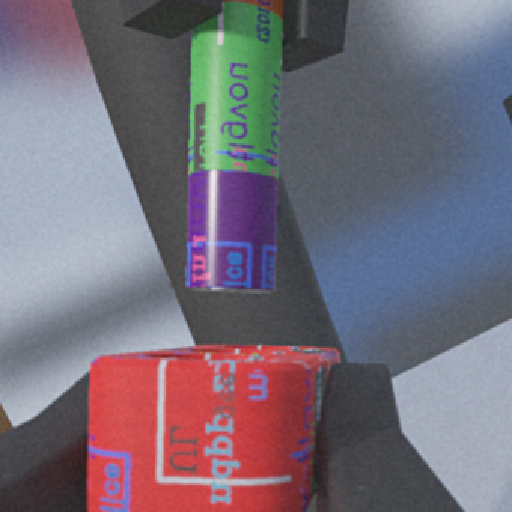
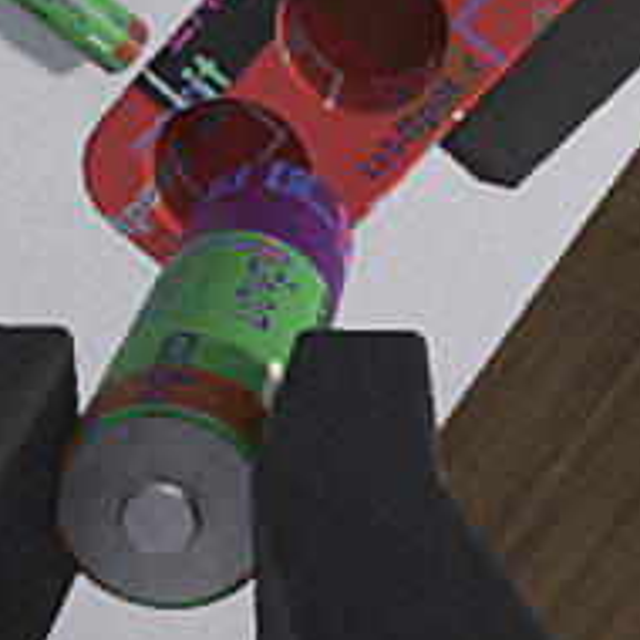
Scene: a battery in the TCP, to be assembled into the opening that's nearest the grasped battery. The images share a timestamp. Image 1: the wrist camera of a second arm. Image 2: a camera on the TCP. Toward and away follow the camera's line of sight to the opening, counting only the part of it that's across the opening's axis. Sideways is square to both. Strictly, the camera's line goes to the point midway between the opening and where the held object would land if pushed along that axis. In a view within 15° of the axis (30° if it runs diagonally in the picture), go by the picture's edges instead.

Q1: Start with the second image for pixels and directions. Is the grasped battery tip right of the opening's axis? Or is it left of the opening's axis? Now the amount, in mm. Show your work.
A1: Tip at [272, 238], opening at [229, 178]
Gap along the axis ≈ 9.2 mm
Pushed straight in, it lands at [285, 204]
Its miss has a component of 62.8 px right
Scale that way ≈ 10.92 px/mm
Offset = 62.8 / 10.92 = 5.8 mm
So: right, 5.8 mm

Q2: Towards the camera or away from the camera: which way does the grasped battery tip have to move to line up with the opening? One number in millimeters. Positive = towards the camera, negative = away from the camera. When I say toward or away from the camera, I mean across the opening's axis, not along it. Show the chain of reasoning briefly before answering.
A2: The second image: tip at [272, 238], opening at [229, 178]
The first image: tip at [230, 290], opening at [264, 347]
Let g be the gap along the axis, d the offset away from the second image's camera, and s the offset to the right in the second image
s ≈ 5.8 mm
In the second image it looks 2.9 mm out along the axis: 0.34 g + 0.94 d - 0.05 s = 2.9
In the first image it looks 9.2 mm out along the axis: 1.0 g + 0.03 d = 9.2
Solving: g = 9.2 mm, d = 0.1 mm
So: 0.1
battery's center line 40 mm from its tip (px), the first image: [237, 43]
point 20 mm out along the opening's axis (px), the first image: [268, 226]
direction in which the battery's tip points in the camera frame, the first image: [-0.03, 1.00, 0.03]
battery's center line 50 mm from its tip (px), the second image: [162, 512]
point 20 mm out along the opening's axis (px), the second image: [190, 252]
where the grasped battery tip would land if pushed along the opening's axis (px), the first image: [229, 347]

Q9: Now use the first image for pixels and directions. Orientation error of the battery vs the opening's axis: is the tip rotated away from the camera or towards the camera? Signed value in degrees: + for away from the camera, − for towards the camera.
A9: 0

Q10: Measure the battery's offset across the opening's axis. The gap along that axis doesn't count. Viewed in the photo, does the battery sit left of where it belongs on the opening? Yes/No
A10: Yes

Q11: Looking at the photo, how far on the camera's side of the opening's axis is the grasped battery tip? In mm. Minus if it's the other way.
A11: 0.6
